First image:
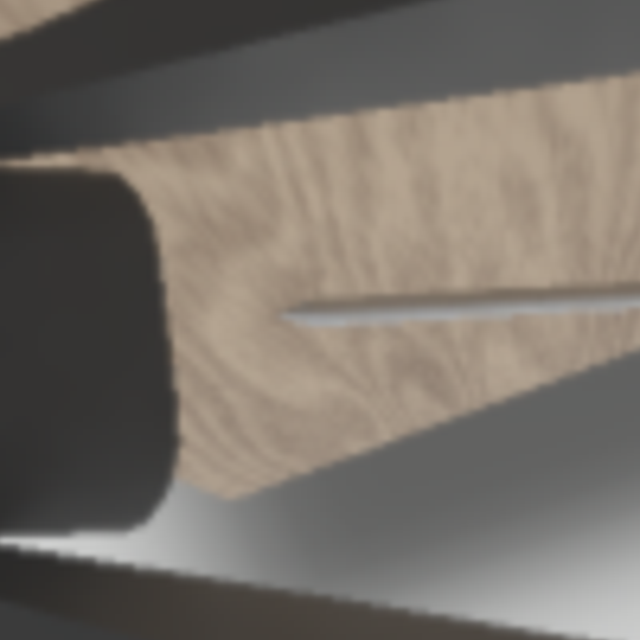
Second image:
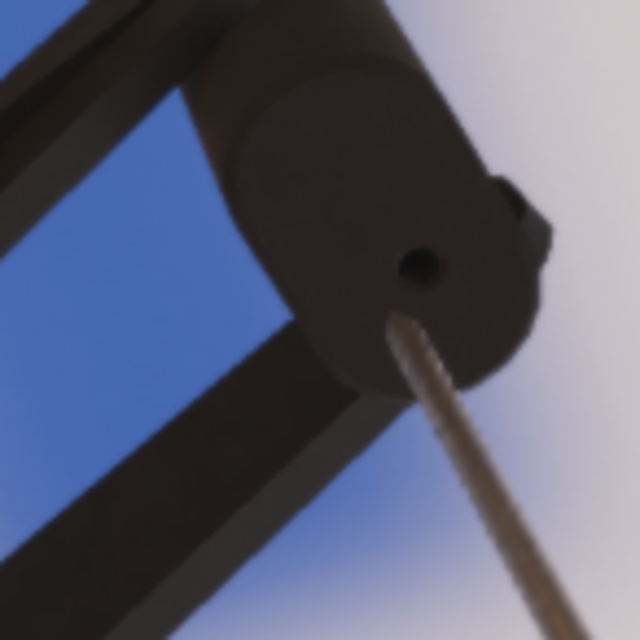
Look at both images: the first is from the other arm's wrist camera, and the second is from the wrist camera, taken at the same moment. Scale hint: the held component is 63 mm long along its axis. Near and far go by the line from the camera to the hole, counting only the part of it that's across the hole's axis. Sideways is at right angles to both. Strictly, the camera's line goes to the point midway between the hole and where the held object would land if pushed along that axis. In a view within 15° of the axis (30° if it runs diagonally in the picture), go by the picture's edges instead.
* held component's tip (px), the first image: [278, 314]
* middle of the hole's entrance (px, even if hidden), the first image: [113, 393]
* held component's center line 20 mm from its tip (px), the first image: [501, 302]
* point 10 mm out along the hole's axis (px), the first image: [237, 391]
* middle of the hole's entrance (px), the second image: [420, 268]
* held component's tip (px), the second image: [393, 314]
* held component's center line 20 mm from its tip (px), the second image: [477, 469]
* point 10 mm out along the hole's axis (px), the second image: [459, 342]
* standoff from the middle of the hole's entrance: 12.5 mm
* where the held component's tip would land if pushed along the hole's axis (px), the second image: [348, 223]
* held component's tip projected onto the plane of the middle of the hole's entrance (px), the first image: [122, 314]
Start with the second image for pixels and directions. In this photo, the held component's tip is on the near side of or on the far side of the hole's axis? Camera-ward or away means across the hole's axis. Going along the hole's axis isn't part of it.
near side
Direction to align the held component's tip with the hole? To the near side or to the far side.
far side
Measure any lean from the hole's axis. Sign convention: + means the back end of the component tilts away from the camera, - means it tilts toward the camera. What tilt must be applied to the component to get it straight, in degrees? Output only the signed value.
+3
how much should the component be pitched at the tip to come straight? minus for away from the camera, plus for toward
+3°
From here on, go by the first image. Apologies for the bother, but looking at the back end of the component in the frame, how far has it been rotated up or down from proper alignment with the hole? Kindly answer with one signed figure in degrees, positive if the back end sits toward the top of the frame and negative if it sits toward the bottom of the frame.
+3°
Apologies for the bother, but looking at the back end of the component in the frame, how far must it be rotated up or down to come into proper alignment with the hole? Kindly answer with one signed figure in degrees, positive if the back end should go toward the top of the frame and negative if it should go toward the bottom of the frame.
-3°
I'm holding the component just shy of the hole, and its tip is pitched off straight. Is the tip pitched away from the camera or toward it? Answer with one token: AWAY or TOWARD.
TOWARD
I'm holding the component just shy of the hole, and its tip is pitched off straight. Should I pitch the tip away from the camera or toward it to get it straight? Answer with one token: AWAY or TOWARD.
AWAY
